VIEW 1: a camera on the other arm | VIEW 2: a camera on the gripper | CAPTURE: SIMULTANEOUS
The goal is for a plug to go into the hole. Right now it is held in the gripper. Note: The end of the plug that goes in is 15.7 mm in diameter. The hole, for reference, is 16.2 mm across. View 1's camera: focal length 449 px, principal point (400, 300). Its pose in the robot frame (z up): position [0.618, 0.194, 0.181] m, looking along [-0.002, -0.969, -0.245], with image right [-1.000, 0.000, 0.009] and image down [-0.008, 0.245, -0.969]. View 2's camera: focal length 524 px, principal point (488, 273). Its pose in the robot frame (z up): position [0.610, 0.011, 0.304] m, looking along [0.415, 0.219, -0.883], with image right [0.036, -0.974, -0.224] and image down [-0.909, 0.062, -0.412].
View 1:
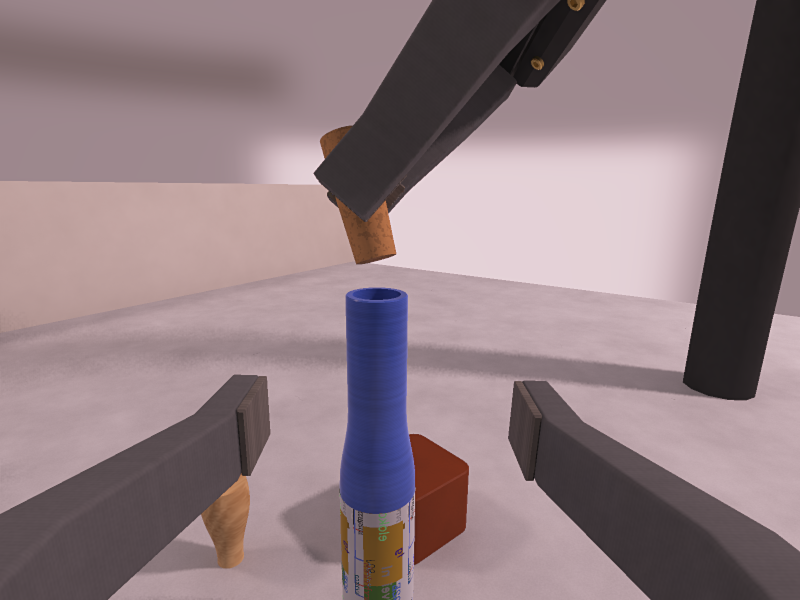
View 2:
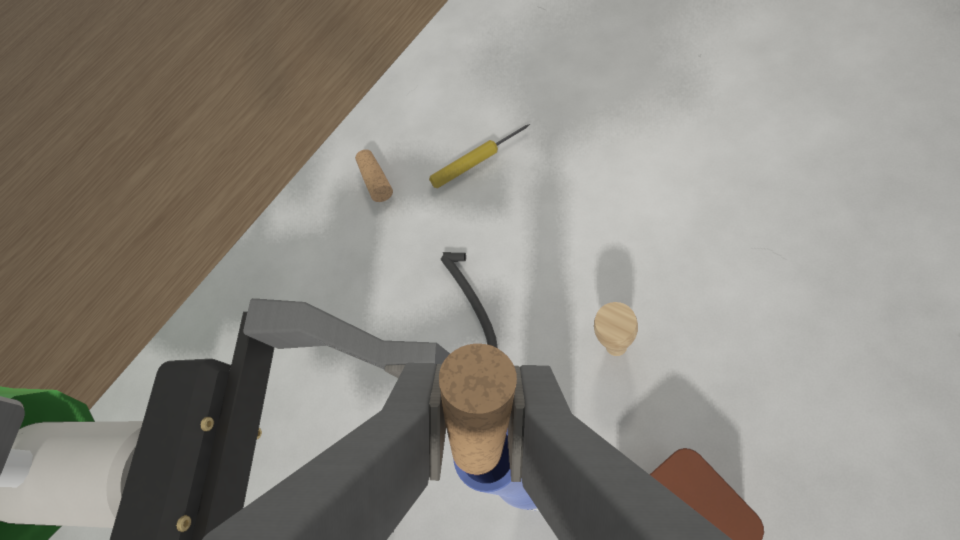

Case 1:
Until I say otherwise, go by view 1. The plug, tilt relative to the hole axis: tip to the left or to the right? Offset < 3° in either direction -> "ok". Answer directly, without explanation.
right

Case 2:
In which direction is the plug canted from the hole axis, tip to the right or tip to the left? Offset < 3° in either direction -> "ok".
right

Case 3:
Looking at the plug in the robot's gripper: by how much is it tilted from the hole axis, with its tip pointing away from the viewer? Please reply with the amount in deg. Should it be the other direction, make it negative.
-15

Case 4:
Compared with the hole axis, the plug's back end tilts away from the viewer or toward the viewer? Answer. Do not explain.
away
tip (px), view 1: (376, 259)
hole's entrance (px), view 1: (376, 294)
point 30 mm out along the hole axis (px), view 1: (376, 201)
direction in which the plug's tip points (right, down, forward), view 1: [0.25, 0.97, 0.01]
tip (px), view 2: (476, 449)
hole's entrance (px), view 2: (486, 454)
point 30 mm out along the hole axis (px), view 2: (458, 440)
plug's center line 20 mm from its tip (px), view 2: (477, 418)
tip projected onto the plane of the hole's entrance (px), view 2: (486, 453)
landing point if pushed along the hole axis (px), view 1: (376, 294)

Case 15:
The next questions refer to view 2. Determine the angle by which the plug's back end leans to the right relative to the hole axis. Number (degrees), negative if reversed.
14

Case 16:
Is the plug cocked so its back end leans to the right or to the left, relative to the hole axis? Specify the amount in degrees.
14° right
